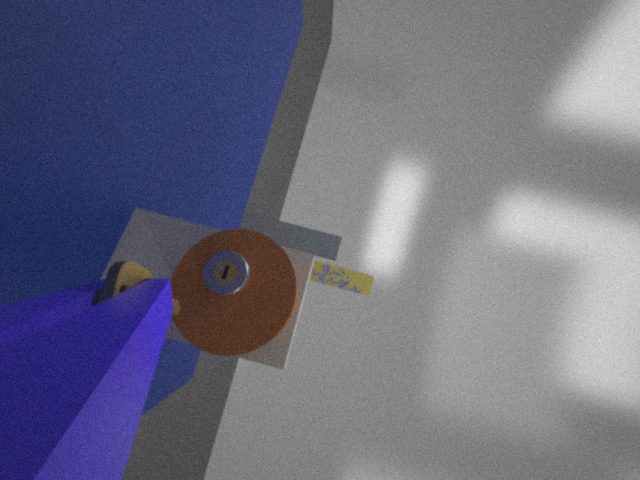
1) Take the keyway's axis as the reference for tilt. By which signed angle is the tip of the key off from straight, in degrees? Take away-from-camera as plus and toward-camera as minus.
-2°
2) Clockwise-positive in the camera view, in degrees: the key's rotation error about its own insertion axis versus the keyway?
-15°
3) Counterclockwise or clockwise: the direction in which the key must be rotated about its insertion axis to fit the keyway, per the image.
clockwise
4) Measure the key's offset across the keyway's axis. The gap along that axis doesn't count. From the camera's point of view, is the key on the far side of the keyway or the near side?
The far side
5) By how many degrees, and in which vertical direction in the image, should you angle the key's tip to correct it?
4° up
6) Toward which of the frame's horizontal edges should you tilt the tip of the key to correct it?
Toward the top edge
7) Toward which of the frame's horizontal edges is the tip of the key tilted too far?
Toward the bottom edge
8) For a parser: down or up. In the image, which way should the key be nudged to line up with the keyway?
up
